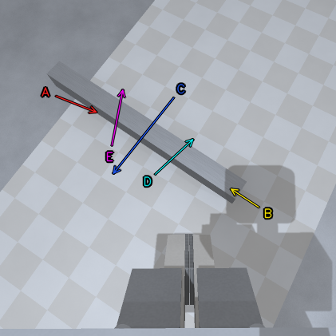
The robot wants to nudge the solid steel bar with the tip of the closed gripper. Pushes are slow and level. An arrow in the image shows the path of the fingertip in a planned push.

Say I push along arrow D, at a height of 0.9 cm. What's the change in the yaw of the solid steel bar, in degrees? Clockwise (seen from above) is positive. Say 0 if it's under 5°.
-18
